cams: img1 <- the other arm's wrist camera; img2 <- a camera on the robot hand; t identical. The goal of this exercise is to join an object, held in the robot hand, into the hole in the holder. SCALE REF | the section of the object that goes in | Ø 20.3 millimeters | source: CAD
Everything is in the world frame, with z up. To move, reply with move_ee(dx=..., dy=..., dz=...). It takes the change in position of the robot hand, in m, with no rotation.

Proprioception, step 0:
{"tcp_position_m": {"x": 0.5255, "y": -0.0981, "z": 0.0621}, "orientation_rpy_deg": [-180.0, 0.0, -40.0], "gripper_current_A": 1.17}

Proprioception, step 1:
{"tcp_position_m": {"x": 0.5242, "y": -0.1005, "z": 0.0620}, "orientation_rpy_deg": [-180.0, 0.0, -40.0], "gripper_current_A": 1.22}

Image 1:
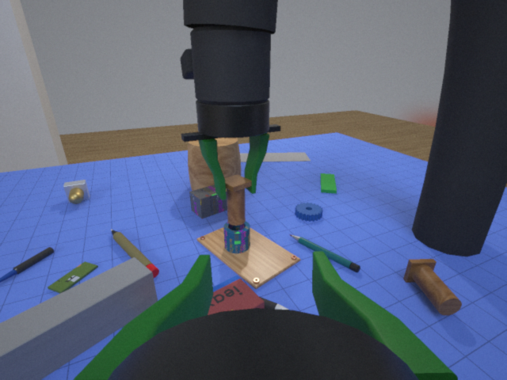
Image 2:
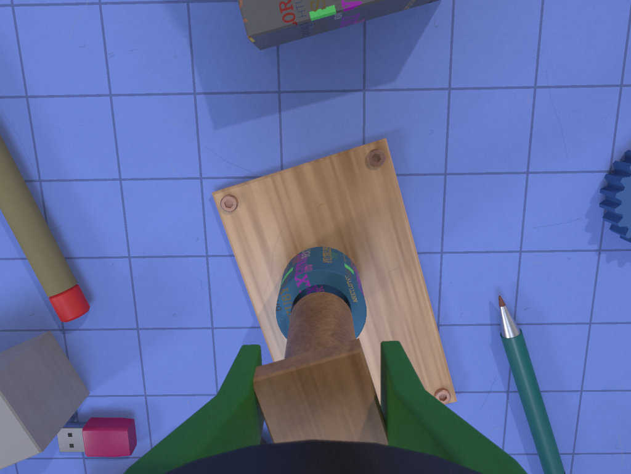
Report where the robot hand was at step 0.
{"x": 0.5255, "y": -0.0981, "z": 0.0621}
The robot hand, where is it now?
{"x": 0.5242, "y": -0.1005, "z": 0.0620}
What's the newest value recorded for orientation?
[-180.0, 0.0, -40.0]
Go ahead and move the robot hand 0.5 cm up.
move_ee(dx=0.0000, dy=0.0000, dz=0.0050)
